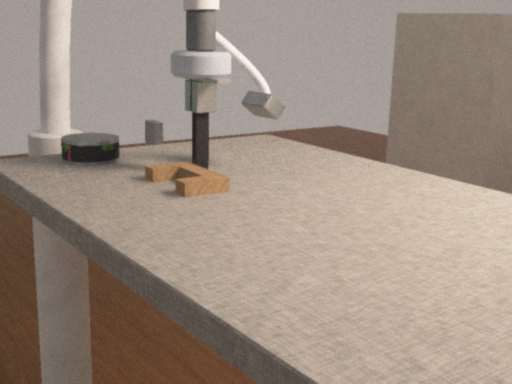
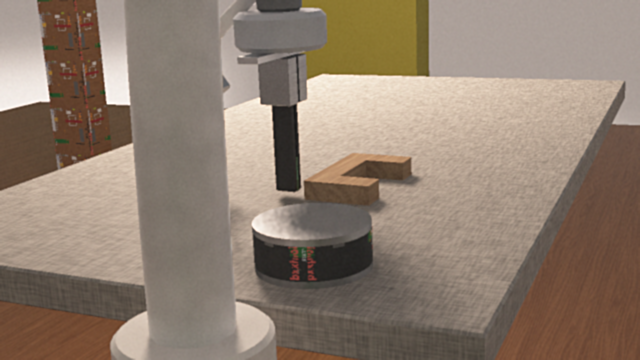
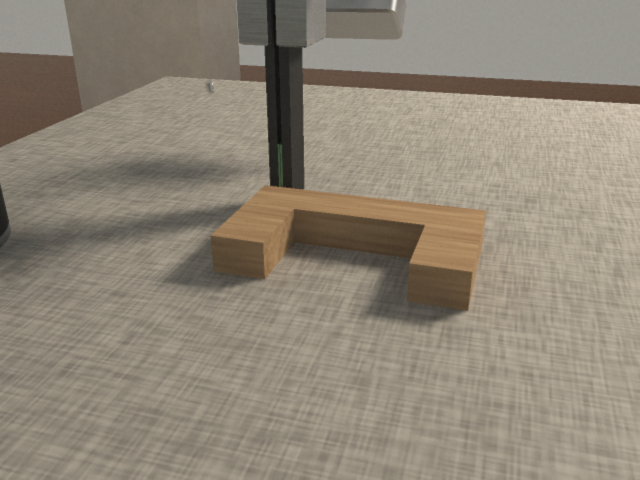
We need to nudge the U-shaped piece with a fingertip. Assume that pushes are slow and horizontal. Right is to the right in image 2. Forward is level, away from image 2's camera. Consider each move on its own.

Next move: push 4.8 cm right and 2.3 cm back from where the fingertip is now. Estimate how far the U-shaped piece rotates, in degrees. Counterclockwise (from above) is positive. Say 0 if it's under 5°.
28

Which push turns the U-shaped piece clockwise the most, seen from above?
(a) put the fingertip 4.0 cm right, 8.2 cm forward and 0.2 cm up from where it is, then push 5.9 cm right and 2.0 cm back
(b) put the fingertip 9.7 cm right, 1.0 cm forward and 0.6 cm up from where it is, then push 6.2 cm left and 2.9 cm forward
(a)

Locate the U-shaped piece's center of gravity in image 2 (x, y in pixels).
(353, 176)

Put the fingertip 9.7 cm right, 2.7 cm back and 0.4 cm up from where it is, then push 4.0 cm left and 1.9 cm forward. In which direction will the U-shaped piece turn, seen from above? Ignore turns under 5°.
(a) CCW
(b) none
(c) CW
c

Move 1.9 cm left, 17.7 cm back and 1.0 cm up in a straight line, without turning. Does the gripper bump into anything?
Yes.
